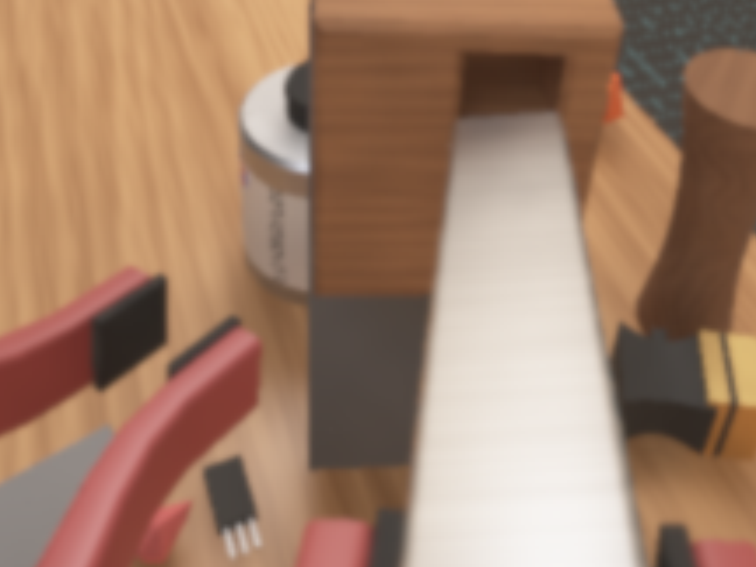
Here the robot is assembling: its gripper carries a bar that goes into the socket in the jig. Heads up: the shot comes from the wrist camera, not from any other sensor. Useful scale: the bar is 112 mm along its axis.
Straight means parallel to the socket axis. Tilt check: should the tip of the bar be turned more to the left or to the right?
left
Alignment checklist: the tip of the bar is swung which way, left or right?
right
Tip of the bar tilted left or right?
Right
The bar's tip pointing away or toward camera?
away
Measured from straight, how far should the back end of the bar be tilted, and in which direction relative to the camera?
18°, away from the camera
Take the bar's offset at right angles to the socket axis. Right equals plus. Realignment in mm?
2.5 mm
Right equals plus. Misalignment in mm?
-2.5 mm
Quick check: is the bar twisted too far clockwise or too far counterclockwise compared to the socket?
counterclockwise
